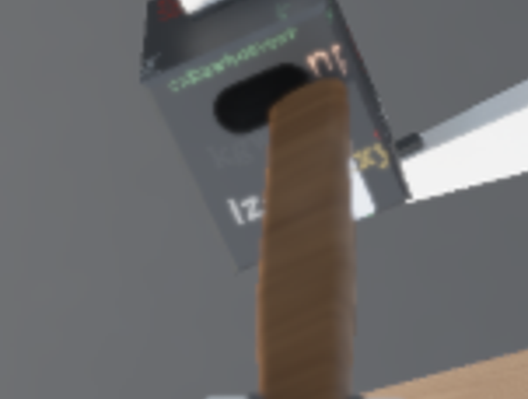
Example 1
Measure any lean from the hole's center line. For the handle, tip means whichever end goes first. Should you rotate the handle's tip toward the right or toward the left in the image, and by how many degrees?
Toward the left, 4°

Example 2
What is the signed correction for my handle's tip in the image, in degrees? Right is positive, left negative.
-4°

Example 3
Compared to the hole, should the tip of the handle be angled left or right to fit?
Left.

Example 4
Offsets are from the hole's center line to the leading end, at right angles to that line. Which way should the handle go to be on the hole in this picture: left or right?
left
